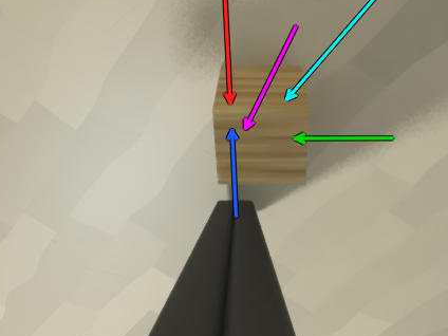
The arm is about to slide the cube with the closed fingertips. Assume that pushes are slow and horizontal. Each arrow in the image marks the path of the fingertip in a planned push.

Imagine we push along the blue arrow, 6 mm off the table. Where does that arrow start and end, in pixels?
From [236, 216] to [232, 130]

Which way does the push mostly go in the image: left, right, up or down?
up

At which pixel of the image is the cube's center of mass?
[261, 122]

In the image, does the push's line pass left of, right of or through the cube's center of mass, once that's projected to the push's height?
Left of it

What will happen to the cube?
It slides, and turns clockwise by about 10° (seen from above).
